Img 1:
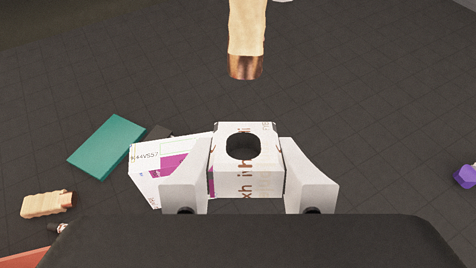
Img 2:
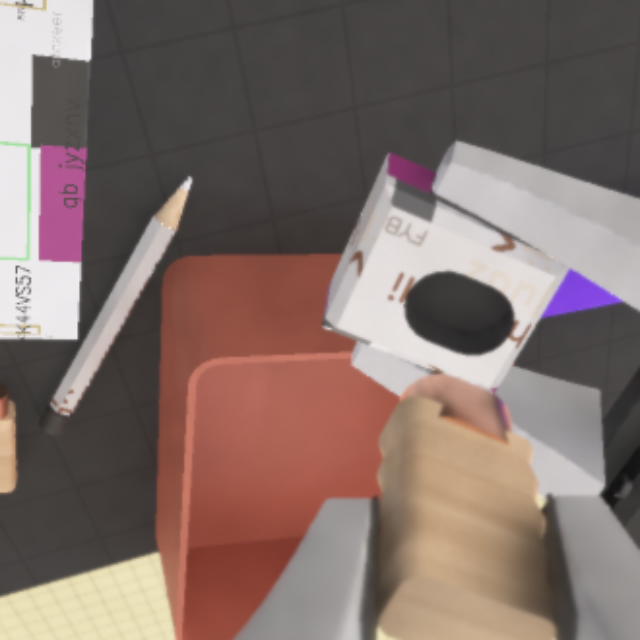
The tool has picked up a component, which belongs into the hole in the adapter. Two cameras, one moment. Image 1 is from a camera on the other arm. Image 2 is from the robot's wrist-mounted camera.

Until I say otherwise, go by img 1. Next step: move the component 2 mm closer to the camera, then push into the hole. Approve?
No. Tilt the component's rear end 2° left, pivoting on its tip. Then make that move, and guide it straight in.
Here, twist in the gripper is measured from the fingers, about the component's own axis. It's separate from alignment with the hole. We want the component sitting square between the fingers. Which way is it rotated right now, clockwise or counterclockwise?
Right now it's rotated clockwise, by 27°.
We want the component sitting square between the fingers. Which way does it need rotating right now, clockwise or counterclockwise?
It needs rotating counterclockwise, by 27°.
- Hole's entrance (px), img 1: x=243, y=145
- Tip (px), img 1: x=244, y=70
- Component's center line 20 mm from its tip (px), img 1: x=247, y=9
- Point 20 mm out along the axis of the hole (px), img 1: x=243, y=100
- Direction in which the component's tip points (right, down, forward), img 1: [-0.03, 0.83, 0.56]
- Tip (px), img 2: x=453, y=413
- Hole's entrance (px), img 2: x=459, y=314
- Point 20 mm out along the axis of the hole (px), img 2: x=462, y=378
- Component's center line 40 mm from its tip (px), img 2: x=465, y=600
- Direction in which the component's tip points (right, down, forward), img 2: [0.00, -0.60, 0.80]
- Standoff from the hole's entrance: 31 mm
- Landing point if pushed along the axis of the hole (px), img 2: x=450, y=309
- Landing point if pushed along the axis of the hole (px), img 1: x=243, y=142
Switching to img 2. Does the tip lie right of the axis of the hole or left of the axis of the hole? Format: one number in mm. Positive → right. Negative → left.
-1
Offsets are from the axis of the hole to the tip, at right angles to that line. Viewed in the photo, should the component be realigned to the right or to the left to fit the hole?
Right
